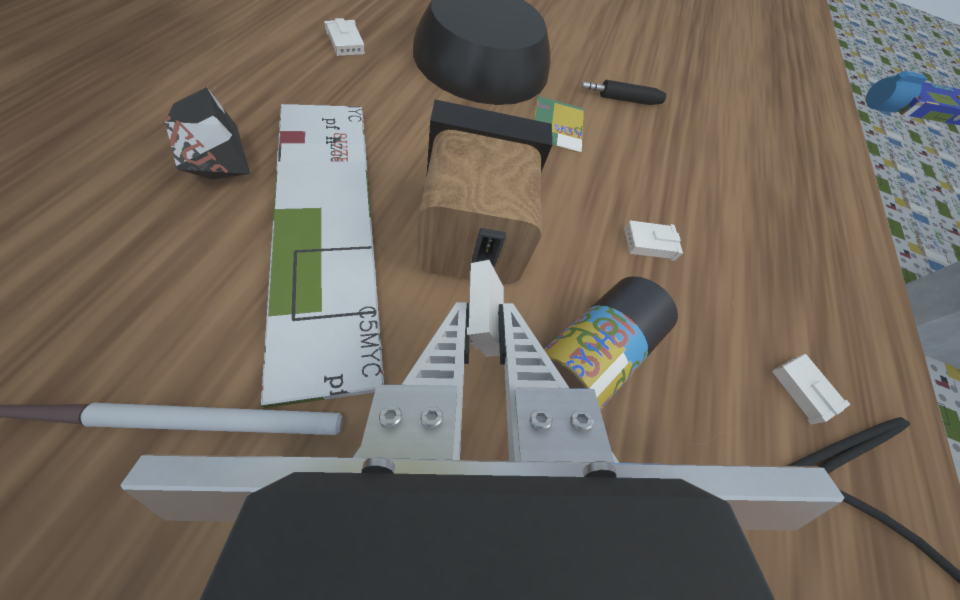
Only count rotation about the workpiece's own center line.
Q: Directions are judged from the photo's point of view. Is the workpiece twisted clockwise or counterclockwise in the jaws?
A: counterclockwise
